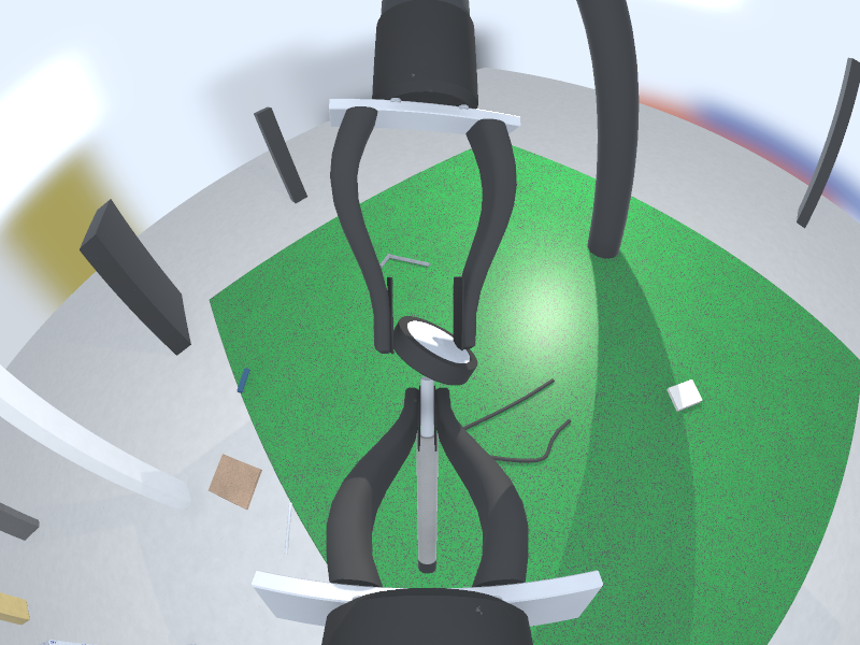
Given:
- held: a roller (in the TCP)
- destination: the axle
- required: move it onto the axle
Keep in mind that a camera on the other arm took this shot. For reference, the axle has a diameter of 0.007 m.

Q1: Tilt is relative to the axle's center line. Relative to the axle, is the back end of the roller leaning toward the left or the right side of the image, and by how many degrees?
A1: Toward the right side, 29 degrees

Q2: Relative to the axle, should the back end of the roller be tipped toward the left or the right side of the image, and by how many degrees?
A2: Toward the left side, 29 degrees

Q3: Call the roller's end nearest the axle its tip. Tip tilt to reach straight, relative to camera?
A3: 12° toward the camera.

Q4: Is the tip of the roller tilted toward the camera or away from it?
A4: away

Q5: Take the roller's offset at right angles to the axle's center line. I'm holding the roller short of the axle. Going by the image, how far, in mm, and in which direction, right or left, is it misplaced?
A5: 1 mm, right

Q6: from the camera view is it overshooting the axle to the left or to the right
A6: to the right

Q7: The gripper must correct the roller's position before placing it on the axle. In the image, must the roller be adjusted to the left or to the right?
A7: To the left
